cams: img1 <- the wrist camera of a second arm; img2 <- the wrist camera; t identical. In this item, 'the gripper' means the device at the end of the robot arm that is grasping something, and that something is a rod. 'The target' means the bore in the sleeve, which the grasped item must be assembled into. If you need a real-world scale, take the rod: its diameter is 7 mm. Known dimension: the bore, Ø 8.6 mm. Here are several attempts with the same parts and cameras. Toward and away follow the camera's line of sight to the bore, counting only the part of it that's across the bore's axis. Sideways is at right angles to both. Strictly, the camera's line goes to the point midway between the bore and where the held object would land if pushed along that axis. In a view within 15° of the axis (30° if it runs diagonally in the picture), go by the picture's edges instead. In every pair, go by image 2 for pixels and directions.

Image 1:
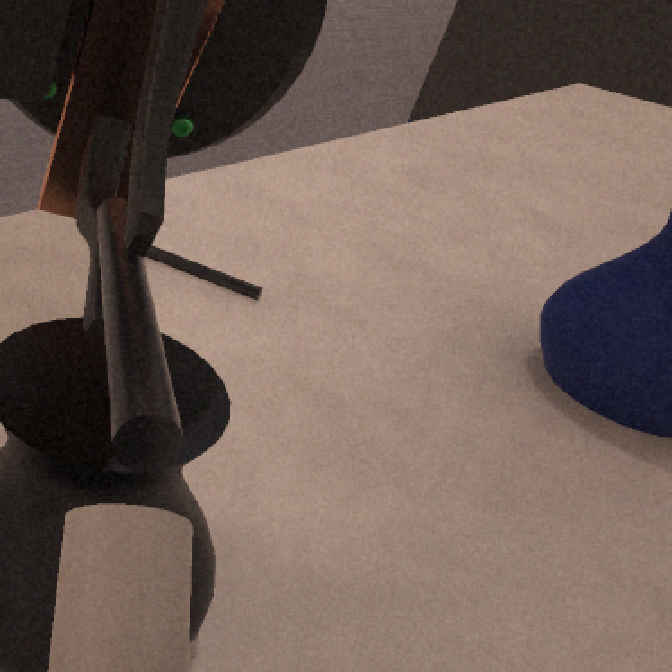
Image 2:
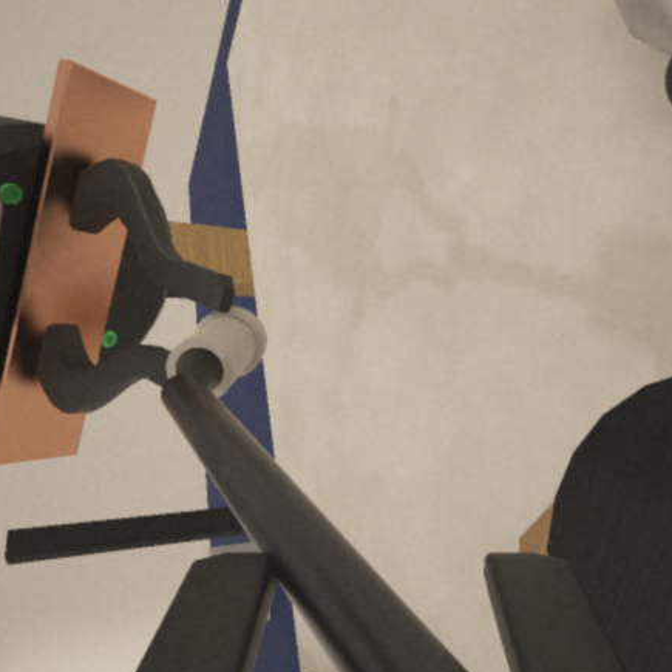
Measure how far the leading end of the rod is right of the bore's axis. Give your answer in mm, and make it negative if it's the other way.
0

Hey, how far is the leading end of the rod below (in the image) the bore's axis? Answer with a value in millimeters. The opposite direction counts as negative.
1

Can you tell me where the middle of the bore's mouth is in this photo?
(199, 370)

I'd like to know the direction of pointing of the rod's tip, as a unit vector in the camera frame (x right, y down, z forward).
[-0.53, -0.22, 0.82]

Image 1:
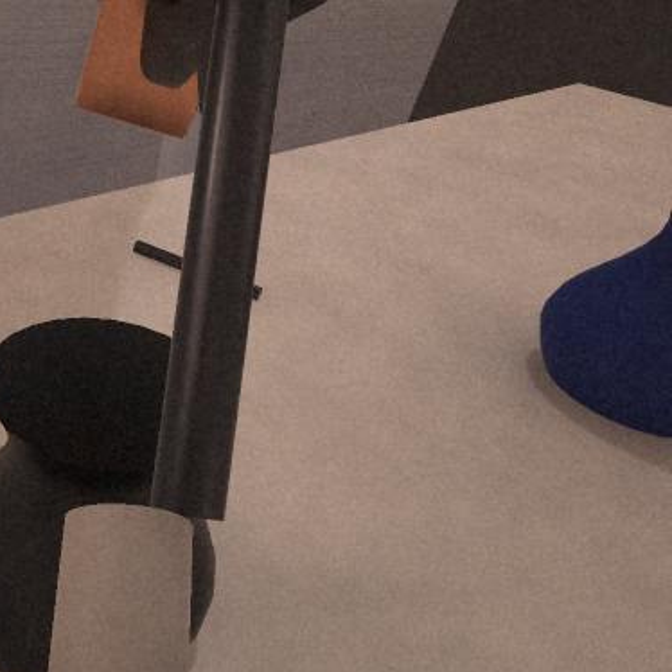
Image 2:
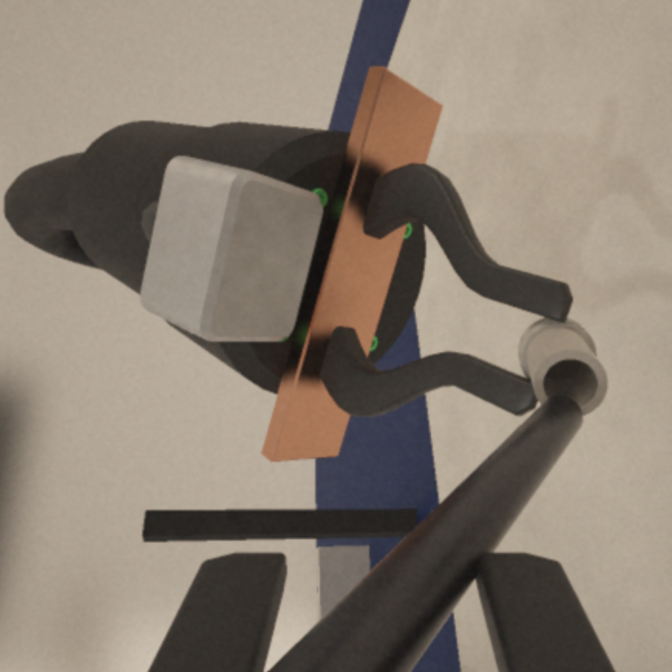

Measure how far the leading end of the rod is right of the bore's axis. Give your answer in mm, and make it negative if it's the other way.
-3

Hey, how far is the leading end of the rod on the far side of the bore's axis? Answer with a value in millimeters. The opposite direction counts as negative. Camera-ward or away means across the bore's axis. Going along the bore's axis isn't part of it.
4

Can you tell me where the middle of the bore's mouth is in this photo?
(570, 384)

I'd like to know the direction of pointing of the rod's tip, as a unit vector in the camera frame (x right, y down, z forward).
[0.51, -0.14, 0.85]

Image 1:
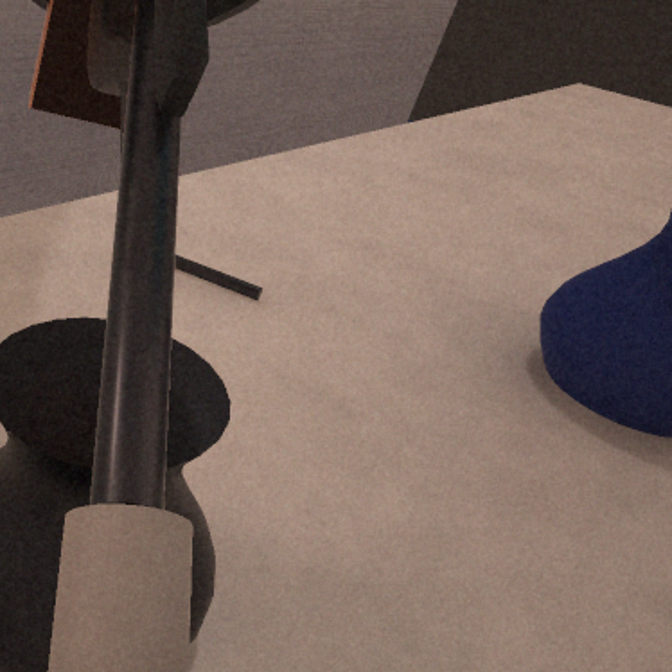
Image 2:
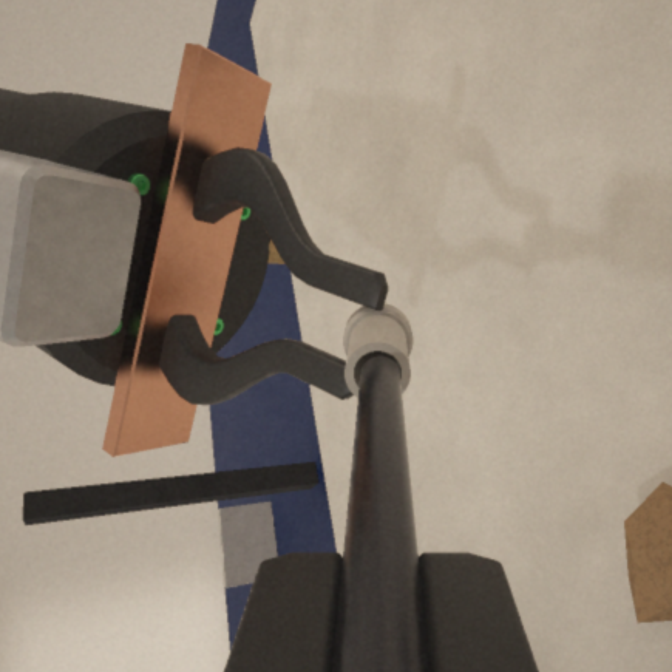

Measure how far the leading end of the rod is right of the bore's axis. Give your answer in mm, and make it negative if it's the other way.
0

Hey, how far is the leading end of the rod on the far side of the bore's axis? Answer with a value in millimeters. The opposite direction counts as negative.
0

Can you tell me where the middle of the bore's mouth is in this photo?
(377, 373)

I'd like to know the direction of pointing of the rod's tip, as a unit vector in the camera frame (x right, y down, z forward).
[0.01, -0.27, 0.96]

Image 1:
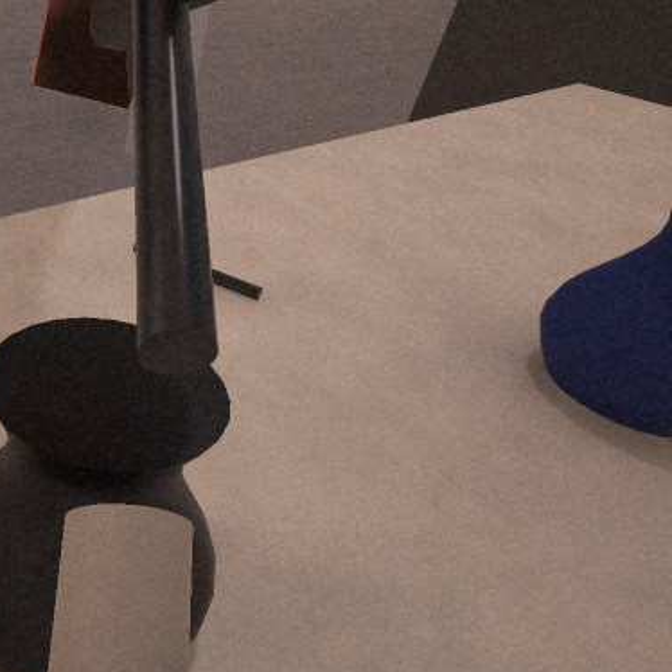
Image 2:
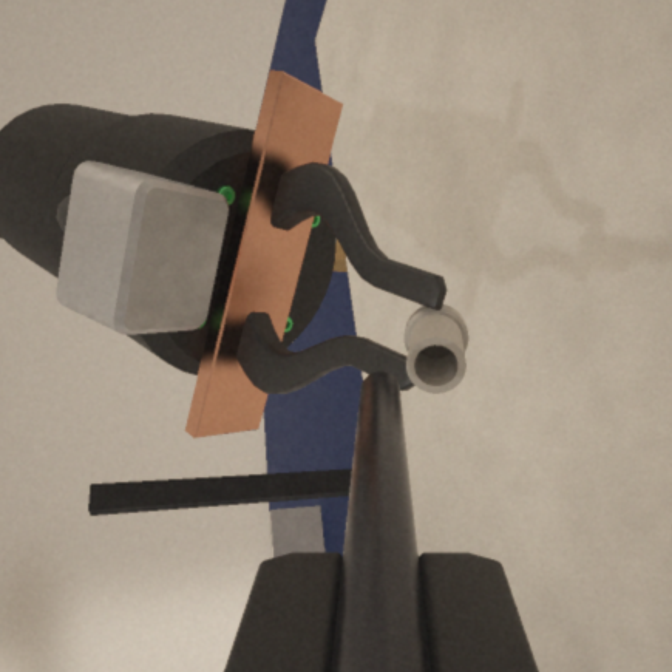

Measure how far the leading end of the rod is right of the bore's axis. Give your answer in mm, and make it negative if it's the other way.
-10

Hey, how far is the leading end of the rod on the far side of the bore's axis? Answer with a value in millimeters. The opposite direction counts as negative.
2

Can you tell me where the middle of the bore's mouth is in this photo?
(436, 365)

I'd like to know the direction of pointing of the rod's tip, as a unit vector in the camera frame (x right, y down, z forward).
[0.01, -0.22, 0.98]

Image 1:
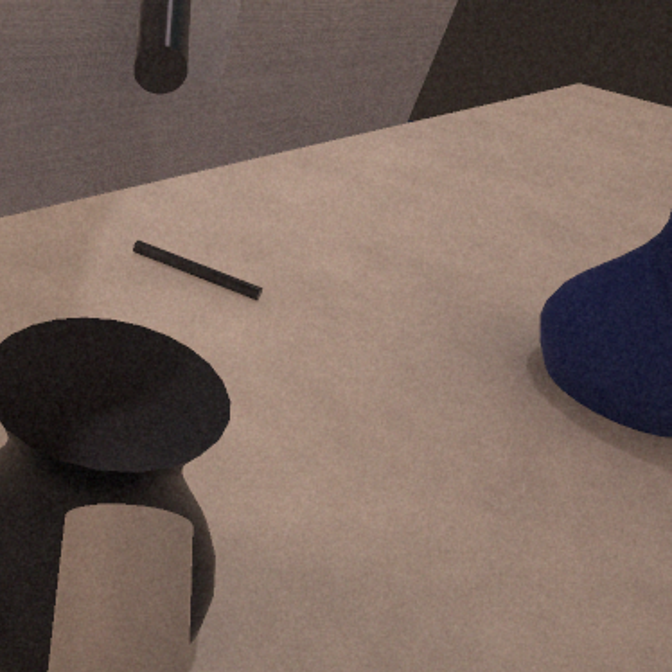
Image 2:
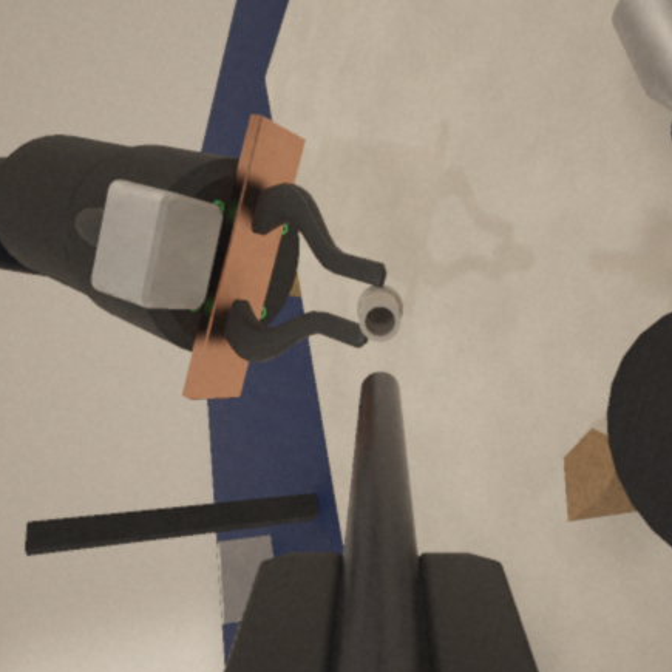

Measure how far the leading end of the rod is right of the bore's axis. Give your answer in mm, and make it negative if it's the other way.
0

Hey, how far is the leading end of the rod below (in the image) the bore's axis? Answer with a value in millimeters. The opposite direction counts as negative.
0

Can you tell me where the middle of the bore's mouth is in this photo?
(380, 321)

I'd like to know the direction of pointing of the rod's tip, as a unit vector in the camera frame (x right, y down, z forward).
[0.01, -0.22, 0.98]
